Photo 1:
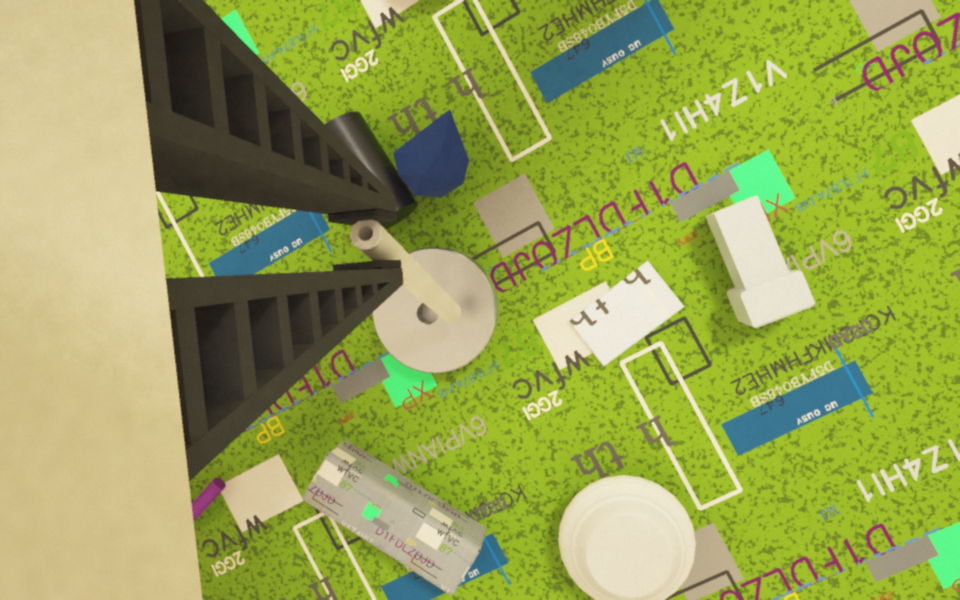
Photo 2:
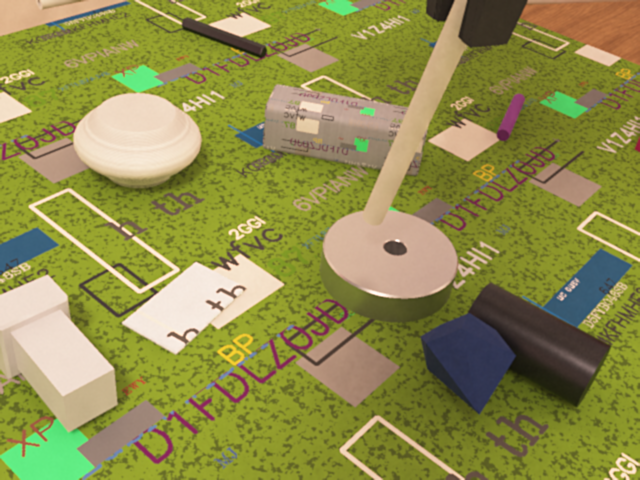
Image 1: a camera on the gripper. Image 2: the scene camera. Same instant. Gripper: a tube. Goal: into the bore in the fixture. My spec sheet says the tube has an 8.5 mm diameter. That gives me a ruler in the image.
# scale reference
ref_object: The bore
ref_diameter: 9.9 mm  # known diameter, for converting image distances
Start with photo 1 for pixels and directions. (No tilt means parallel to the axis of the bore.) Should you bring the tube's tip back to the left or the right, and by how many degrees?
The left, 1.7°
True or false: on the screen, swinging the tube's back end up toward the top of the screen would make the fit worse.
True
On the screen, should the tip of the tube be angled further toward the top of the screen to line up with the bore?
Yes
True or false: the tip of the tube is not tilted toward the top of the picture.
True
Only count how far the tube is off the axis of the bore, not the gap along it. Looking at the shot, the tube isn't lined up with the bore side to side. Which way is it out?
Right
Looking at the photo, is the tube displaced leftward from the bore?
No
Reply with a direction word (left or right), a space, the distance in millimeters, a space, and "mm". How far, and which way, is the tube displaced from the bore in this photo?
right 14.4 mm
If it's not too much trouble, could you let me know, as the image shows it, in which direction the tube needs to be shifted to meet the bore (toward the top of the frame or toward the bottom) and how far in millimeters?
Toward the bottom of the frame, 2.2 mm
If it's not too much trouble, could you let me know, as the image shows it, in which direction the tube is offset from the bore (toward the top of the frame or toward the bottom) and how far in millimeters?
Toward the top of the frame, 2.2 mm
